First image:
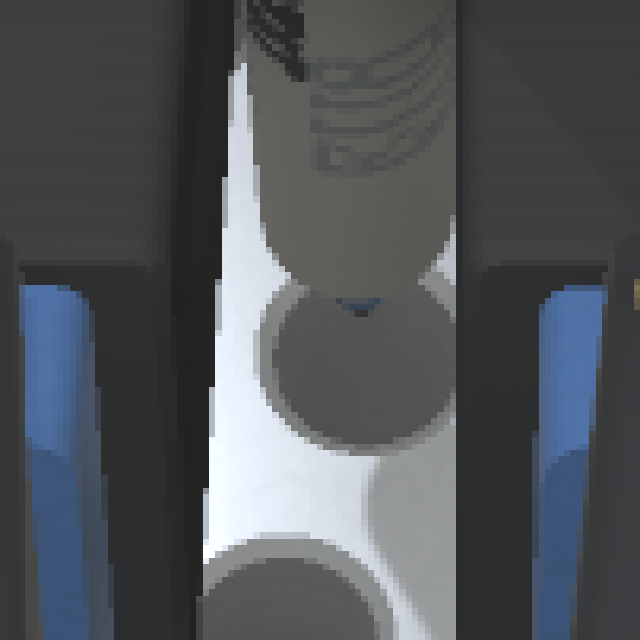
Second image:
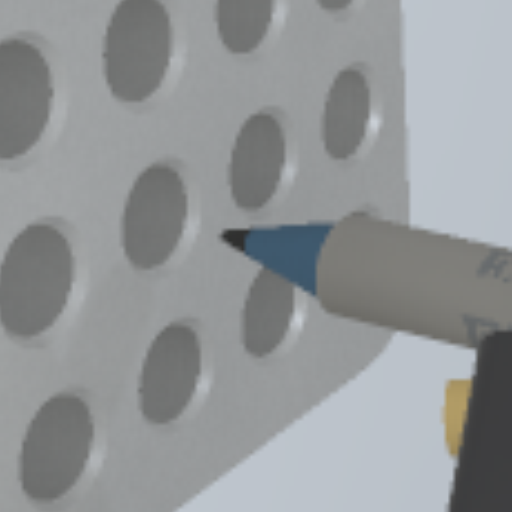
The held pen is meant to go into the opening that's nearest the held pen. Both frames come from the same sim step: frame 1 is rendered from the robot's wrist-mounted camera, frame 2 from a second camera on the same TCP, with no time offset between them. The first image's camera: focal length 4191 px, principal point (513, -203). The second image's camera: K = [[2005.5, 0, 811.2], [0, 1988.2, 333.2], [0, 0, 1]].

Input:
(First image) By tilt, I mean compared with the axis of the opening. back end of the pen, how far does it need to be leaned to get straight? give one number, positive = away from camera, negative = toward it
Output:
+2°
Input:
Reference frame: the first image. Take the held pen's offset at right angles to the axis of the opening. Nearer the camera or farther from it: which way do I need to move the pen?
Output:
Farther from it.
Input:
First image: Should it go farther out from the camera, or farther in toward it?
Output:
Farther out from the camera, 0.7 mm.
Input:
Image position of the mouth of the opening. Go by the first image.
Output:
(367, 350)
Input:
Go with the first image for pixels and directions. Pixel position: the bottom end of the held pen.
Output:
(361, 309)
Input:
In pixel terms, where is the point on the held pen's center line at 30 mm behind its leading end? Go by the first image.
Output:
(350, 46)
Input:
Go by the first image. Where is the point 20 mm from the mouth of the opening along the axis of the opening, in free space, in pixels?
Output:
(354, 182)
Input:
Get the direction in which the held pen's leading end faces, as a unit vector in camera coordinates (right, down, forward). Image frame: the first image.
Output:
[-0.02, 0.48, 0.88]
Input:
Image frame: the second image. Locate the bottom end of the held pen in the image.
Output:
(223, 235)
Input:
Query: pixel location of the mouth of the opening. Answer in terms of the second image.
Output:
(162, 218)
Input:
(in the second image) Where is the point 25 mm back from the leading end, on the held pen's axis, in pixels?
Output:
(475, 295)
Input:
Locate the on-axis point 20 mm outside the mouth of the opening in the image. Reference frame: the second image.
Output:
(359, 258)
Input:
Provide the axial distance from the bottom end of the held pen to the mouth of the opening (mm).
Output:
6.8 mm
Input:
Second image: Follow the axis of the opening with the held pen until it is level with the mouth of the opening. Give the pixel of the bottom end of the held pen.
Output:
(157, 222)
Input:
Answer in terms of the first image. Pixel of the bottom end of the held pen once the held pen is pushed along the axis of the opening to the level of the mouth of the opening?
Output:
(365, 363)
